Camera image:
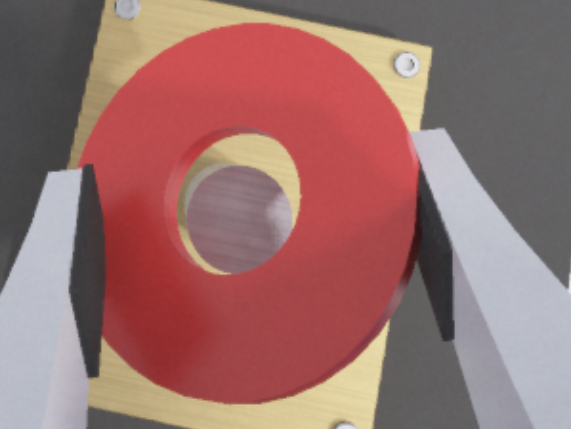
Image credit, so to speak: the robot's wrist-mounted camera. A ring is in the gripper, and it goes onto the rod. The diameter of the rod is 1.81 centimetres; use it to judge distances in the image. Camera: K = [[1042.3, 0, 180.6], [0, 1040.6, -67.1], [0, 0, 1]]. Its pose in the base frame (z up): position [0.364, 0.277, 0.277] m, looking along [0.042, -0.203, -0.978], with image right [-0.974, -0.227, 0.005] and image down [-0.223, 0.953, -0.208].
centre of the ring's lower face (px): (241, 204)
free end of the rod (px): (239, 219)
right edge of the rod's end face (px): (292, 219)
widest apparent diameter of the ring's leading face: 375 px
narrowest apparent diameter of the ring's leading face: 335 px
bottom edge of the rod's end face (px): (240, 274)
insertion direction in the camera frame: [0.00, 0.21, 0.98]
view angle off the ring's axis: 26°
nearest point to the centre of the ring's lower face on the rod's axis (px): (249, 229)
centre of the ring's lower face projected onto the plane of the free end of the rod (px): (233, 198)
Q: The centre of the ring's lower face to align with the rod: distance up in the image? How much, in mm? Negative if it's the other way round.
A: -3.6
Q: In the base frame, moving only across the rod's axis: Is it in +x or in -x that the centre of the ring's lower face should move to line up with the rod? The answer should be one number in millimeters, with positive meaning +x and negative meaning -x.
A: -1.8
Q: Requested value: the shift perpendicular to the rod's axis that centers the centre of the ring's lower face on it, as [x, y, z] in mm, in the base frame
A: [-1.8, 3.2, 0.0]
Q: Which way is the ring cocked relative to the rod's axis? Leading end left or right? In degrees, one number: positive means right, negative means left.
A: 26
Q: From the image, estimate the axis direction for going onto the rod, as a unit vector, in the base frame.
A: [0.00, 0.00, -1.00]
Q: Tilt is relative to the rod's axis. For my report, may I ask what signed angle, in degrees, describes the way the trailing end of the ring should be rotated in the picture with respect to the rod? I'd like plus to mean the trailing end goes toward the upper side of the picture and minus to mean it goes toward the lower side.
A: -15°
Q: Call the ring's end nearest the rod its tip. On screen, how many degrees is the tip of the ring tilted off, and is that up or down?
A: 15°, down
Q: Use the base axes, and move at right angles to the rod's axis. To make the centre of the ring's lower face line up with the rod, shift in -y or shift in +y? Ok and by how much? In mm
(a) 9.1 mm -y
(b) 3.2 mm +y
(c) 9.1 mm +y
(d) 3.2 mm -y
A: b
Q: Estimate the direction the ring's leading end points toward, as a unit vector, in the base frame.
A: [-0.48, 0.15, -0.86]
